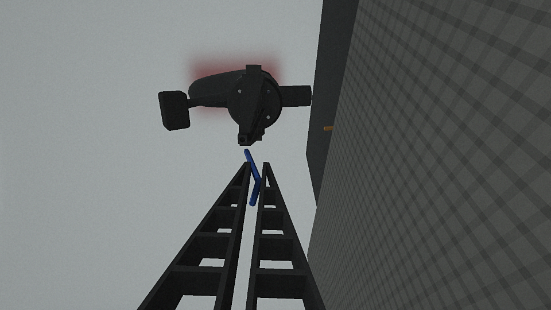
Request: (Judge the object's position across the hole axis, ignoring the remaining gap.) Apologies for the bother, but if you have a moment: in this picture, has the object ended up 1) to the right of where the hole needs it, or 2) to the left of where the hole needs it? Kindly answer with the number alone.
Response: 1
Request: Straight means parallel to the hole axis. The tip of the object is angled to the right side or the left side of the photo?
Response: It is angled to the left side.
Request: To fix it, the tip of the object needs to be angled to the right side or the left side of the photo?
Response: It needs to be angled to the right side.
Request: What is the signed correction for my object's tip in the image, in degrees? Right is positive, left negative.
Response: 14°
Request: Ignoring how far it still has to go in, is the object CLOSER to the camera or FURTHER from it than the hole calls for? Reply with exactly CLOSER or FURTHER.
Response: FURTHER
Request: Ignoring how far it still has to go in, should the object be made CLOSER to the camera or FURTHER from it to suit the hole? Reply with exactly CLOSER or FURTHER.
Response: CLOSER
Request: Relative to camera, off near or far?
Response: Far
